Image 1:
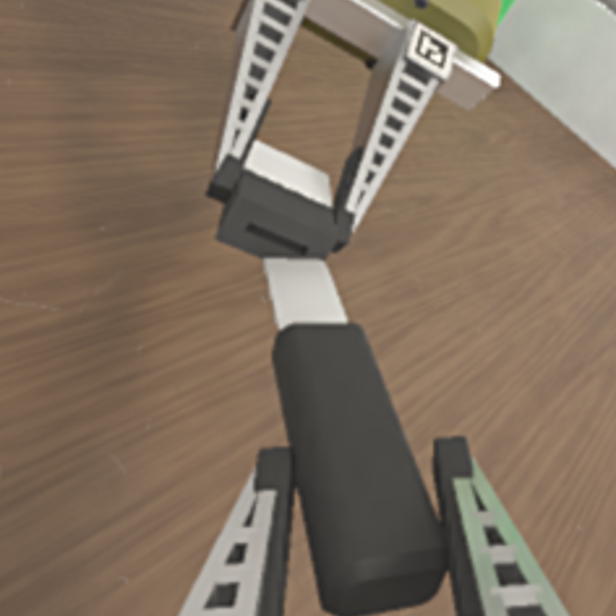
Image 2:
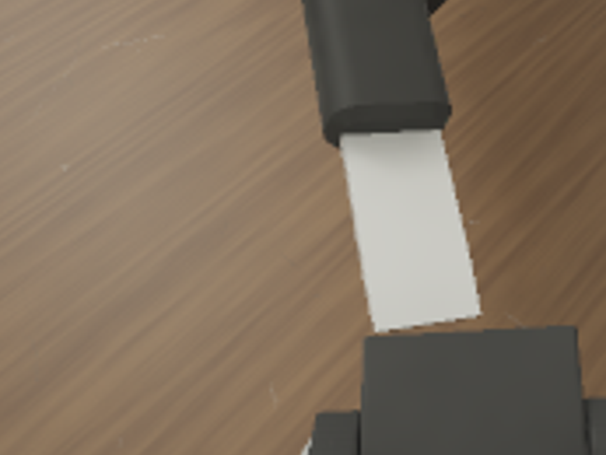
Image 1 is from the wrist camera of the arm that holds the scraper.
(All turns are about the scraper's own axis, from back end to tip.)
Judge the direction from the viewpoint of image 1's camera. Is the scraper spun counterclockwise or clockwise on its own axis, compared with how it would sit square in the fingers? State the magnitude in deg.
15° clockwise
